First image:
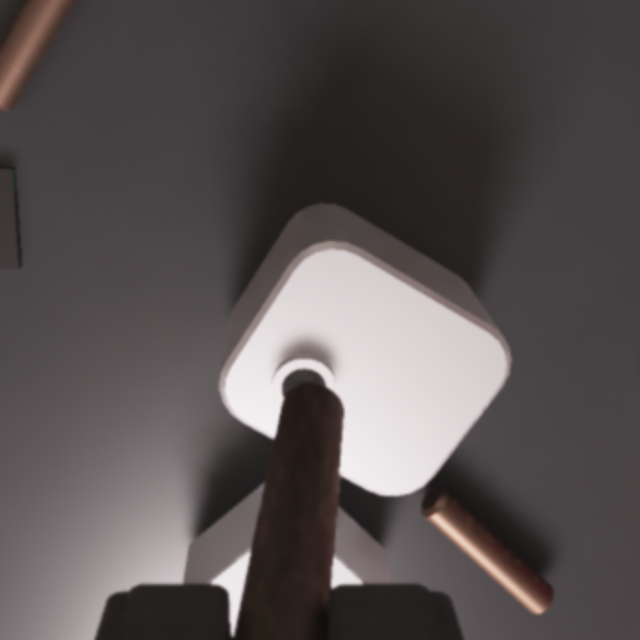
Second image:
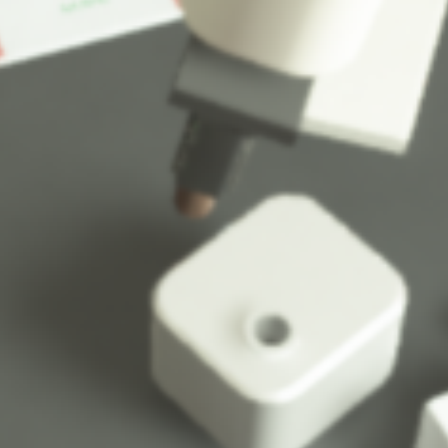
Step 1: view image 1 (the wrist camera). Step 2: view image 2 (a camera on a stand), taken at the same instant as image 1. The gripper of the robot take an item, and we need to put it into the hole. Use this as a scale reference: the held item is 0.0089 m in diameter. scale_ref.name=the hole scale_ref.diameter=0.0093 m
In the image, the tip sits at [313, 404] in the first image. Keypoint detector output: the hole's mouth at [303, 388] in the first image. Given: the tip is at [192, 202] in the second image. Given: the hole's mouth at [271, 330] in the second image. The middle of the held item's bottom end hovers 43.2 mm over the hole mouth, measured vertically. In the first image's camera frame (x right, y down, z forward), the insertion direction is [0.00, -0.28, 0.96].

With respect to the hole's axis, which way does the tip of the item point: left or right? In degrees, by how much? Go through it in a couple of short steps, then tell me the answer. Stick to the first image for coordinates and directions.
Tip at [313, 404]
30 mm back along its center line: [289, 574]
If it were straight, that would be at [326, 552]
The difference has a component of 38.4 px left
At about 9.8 px/mm, that's 38.4 / 9.8 = 3.9 mm
Its back end leans asin(3.9 / 30) = 7° that way, so its tip points right
Answer: right, 7 deg
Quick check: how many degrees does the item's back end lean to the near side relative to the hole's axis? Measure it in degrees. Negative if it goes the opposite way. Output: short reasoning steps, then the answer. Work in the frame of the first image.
If it were straight, the item would be seen about 29° from end-on
It's seen about 35° from end-on
Its back end leans 35 - 29 = 6° to the far side, so its tip points to the near side
Answer: -6
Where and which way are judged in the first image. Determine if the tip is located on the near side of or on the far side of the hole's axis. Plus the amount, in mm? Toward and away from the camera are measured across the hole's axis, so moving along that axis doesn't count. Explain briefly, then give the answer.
The first image: tip at [313, 404], hole at [303, 388]
The second image: tip at [192, 202], hole at [271, 330]
Let g be the gap along the axis, d the offset away from the first image's camera, and s the offset to the right in the first image
s ≈ 1.4 mm
In the first image it looks 2.3 mm out along the axis: 0.47 g + 0.88 d - 0.01 s = 2.3
In the second image it looks 26.0 mm out along the axis: 0.54 g - 0.07 d + 0.84 s = 26.0
Solving: g = 43.3 mm, d = -20.5 mm
Answer: near side, 20.5 mm
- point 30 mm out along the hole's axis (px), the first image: [309, 477]
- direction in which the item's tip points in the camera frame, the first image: [0.12, -0.37, 0.92]
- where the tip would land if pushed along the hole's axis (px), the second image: [186, 309]
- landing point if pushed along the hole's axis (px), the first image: [303, 293]
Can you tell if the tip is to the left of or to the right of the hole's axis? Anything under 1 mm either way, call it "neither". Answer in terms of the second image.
left
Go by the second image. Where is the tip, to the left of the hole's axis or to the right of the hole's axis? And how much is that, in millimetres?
left, 20.2 mm
